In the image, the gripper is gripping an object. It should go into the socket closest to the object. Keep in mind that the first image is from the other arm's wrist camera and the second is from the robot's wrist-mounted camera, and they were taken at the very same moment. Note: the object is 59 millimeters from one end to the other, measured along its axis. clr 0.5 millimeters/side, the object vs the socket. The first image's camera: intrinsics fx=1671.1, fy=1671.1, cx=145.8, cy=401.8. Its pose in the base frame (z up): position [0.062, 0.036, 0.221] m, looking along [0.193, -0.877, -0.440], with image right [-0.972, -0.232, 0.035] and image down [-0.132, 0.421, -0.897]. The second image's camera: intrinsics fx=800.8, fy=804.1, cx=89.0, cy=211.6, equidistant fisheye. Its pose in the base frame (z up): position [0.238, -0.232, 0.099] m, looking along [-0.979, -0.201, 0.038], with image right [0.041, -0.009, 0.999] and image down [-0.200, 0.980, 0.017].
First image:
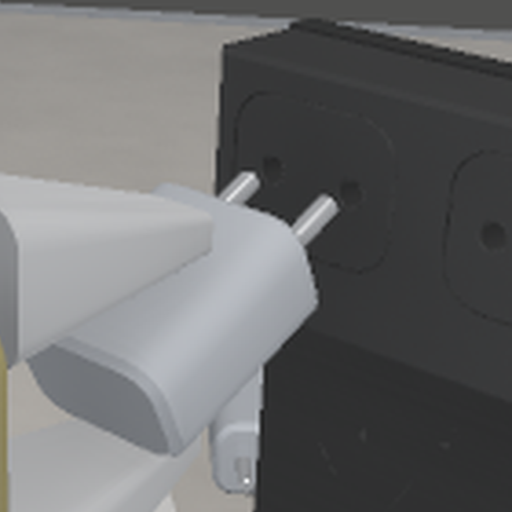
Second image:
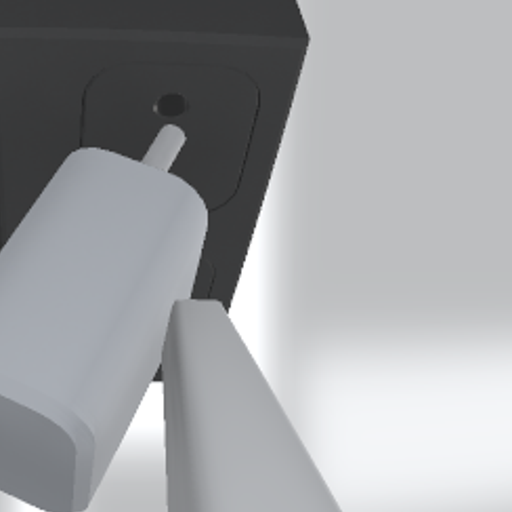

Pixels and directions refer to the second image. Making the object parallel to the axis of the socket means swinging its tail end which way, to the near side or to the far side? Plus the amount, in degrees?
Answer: Far side, 6 deg
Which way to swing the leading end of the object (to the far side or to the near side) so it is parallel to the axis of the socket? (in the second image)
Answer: Near side
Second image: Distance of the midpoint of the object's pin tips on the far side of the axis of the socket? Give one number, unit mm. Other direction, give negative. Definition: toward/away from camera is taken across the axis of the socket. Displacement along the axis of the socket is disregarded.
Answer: 0.1
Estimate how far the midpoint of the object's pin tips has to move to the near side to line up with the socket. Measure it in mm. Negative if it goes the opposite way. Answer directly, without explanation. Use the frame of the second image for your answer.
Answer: 0.1
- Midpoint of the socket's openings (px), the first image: [310, 182]
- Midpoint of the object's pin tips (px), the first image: [290, 190]
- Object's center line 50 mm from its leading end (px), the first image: [123, 361]
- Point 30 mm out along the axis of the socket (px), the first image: [210, 218]
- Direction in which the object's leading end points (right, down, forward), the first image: [0.63, -0.66, 0.40]
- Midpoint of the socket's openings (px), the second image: [165, 145]
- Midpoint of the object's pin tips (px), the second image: [167, 172]
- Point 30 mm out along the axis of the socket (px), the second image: [179, 281]
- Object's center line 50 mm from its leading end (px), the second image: [35, 401]
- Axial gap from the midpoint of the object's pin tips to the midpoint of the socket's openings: 6.5 mm
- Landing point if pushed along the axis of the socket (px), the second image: [165, 146]
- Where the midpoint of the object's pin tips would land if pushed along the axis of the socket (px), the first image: [310, 183]
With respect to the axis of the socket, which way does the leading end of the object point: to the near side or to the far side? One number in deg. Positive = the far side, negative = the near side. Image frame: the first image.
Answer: -14
